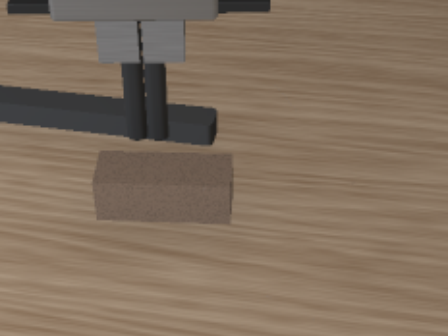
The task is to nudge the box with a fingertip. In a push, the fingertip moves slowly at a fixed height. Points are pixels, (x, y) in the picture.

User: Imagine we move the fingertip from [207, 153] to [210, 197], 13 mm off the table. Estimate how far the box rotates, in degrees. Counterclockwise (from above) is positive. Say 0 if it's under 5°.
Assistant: -32
